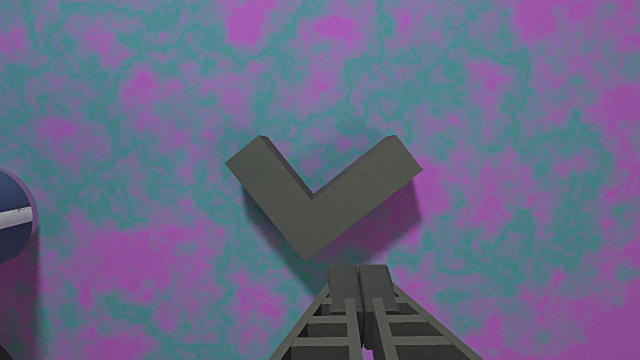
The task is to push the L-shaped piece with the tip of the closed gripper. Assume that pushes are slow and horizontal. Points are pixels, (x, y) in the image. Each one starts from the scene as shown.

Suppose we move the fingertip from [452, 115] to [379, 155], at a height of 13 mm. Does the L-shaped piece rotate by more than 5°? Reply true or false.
false

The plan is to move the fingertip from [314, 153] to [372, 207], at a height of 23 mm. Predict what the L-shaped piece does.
It slides, and turns clockwise by about 40° (seen from above).

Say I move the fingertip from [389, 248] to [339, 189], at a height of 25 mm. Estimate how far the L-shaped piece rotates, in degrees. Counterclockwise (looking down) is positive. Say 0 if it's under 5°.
9
